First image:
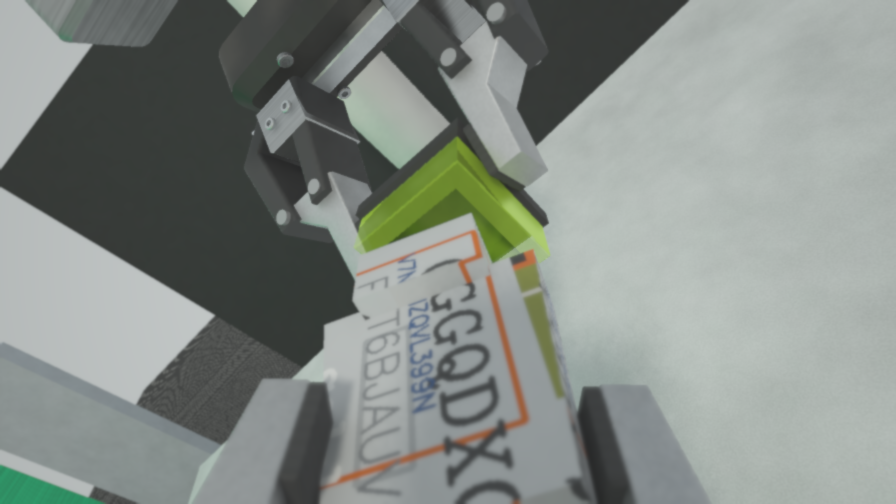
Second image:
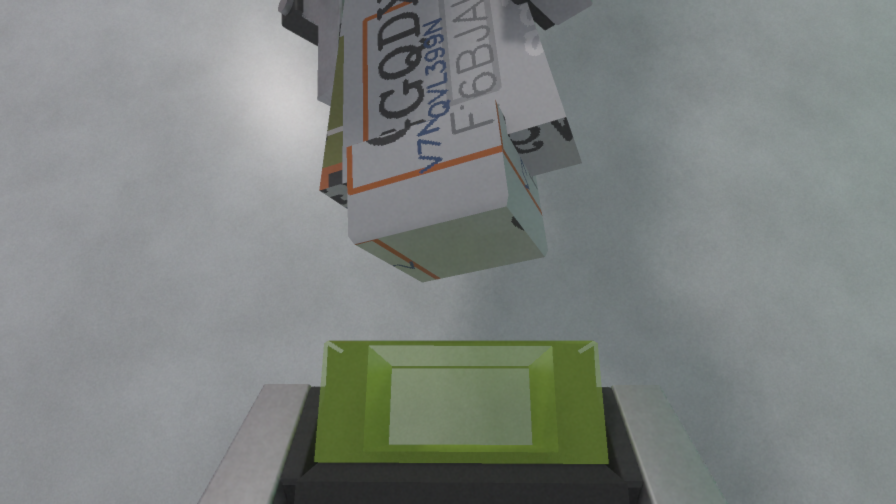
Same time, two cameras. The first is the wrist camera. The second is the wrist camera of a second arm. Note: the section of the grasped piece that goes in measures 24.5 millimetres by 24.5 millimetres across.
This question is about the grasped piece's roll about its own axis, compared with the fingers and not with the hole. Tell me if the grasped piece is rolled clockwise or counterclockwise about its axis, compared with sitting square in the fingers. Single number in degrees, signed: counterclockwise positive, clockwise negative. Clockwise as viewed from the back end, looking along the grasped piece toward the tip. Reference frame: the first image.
22
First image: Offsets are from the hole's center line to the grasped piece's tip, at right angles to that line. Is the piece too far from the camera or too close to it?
Too close to the camera, by 4.1 mm.
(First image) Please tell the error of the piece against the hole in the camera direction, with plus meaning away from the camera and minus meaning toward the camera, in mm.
-4.1 mm
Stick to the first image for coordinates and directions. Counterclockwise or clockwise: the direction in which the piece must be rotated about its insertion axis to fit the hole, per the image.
counterclockwise
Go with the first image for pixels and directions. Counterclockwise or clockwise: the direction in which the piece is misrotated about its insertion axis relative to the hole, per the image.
clockwise
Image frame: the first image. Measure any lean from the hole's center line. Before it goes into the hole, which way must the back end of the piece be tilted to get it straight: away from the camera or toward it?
The back end must be tilted 2° away from the camera.
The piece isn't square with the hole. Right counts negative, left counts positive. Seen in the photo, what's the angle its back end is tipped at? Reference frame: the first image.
-5°
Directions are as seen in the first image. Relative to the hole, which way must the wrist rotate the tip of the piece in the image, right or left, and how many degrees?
Right, 5 degrees
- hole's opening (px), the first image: (452, 252)
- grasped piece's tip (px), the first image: (436, 277)
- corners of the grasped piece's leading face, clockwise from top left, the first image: (363, 254), (468, 213), (504, 299), (409, 332)
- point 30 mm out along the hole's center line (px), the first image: (451, 337)
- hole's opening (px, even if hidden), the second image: (460, 357)
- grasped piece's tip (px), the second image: (457, 251)
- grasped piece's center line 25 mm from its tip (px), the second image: (444, 118)
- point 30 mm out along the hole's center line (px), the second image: (459, 186)
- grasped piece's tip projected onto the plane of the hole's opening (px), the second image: (457, 352)
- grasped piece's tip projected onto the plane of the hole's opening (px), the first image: (438, 238)
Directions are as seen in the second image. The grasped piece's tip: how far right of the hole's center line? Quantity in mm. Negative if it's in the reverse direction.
-0.4
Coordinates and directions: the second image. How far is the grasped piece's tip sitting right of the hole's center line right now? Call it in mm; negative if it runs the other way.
-0.4
